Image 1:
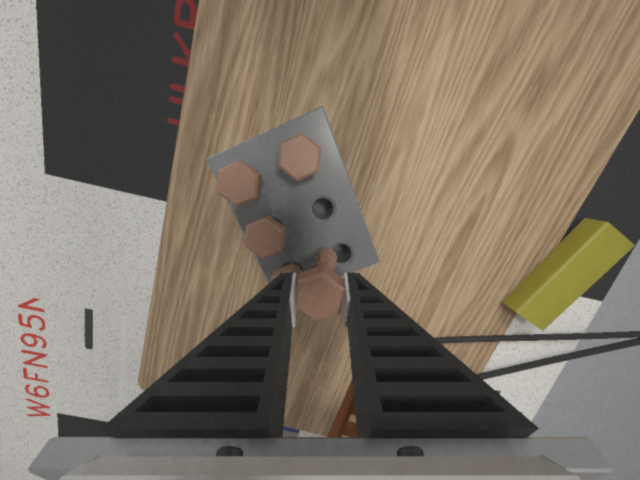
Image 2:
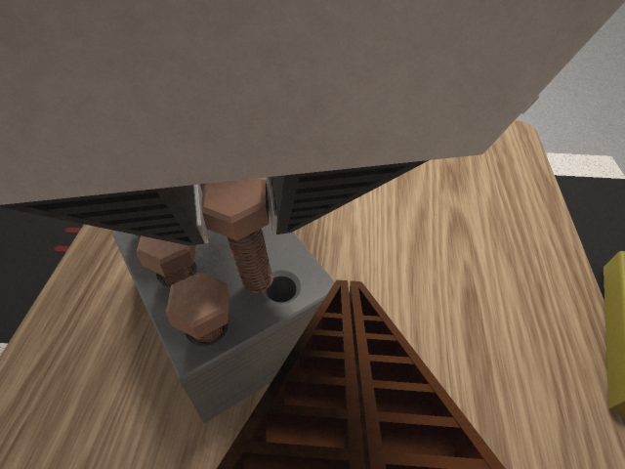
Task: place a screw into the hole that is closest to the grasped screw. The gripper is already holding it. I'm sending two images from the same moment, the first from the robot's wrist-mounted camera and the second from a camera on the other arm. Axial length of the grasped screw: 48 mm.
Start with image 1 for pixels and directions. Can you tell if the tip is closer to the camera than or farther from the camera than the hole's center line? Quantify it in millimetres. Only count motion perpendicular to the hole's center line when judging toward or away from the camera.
Closer, 1.9 mm
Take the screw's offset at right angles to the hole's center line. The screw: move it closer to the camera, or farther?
Farther
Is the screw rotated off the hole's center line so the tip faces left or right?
Right
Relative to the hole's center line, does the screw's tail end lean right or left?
Left
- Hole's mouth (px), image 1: (341, 254)
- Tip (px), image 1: (326, 257)
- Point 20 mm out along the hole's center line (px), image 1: (344, 267)
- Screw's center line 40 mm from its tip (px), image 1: (320, 289)
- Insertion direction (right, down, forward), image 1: [0.00, -0.26, 0.96]
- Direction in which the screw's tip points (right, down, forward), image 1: [0.09, -0.27, 0.96]
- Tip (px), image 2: (257, 280)
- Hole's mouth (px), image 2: (281, 286)
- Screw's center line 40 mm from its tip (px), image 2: (238, 210)
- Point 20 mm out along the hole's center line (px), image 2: (279, 256)
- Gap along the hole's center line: 6.3 mm
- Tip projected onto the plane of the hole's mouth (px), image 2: (258, 289)
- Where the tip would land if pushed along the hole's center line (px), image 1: (326, 253)
